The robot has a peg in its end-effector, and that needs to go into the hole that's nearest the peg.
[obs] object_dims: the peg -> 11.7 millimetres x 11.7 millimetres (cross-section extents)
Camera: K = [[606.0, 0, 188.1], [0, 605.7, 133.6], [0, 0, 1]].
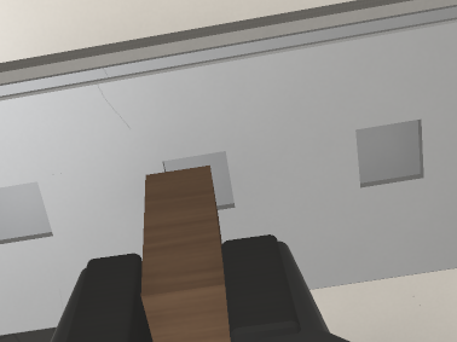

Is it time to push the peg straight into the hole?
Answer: No. Swing the peg's tail end 2° to the left and 10° nearer to the camera, pivoting on its tip. Move the peg 3.1 mm to the right. Then guide it straight in.

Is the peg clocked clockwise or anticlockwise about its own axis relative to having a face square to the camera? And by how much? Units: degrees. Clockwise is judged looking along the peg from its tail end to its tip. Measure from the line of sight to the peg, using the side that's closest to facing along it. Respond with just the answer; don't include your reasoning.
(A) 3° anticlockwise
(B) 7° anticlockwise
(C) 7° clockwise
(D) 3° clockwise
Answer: B

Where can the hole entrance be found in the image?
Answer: (199, 184)

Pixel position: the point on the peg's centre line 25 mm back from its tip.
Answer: (188, 296)

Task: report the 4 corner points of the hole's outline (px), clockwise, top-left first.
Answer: (162, 161), (225, 150), (235, 207), (174, 217)

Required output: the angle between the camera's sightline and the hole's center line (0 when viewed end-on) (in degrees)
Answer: 25°

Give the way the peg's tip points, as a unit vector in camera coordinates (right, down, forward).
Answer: [-0.04, -0.50, 0.86]

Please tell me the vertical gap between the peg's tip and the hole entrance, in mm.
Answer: 4.0 mm

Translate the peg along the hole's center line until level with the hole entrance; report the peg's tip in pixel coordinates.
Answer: (183, 186)

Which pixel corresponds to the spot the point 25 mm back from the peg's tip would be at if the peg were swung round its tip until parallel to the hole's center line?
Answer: (181, 273)
